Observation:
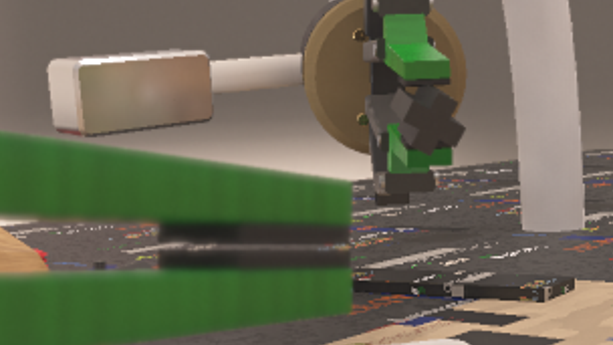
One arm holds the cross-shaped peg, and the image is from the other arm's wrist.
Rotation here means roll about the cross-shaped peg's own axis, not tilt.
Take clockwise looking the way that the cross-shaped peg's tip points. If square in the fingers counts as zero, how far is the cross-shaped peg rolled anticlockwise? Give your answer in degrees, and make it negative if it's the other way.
30
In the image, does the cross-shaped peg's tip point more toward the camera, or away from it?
toward
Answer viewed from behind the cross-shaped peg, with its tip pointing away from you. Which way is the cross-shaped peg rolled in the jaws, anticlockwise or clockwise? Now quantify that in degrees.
30° anticlockwise
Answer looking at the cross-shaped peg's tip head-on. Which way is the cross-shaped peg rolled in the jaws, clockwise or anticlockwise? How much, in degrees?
30° clockwise
